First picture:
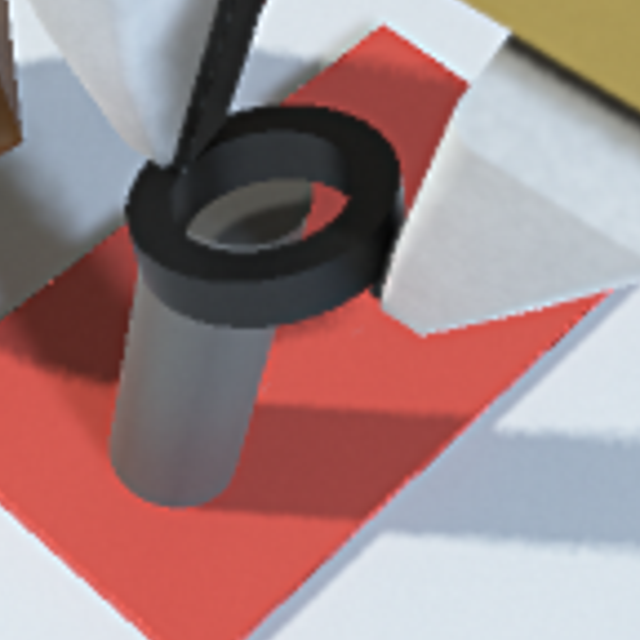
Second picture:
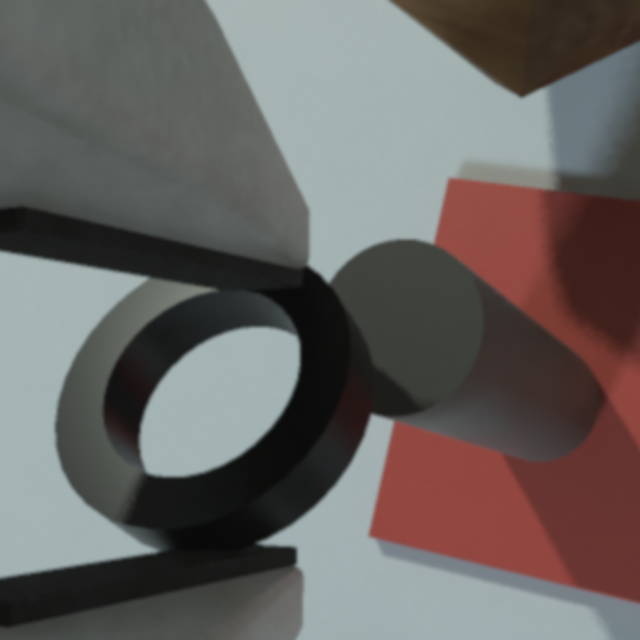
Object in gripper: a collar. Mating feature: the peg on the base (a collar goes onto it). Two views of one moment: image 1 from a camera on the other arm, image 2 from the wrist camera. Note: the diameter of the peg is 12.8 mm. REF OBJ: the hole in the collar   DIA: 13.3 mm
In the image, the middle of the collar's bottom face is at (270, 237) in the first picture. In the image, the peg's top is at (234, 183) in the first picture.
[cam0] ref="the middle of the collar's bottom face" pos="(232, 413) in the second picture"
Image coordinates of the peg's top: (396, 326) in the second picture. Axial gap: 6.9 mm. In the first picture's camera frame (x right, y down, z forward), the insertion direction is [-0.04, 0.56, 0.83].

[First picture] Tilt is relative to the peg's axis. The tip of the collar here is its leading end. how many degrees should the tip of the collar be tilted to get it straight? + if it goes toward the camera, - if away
-8°
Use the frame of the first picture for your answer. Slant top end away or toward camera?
toward
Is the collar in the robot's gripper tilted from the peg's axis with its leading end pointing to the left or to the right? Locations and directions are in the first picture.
right
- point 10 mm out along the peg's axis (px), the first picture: (254, 98)
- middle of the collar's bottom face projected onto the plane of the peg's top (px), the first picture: (255, 293)
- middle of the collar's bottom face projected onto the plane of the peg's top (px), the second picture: (282, 424)
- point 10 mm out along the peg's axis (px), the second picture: (337, 295)
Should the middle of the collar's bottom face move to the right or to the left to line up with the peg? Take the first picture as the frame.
left
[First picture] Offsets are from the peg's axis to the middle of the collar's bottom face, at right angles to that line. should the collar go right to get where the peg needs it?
no
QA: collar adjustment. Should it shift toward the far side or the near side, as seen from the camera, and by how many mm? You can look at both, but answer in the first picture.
Far side, 10.3 mm
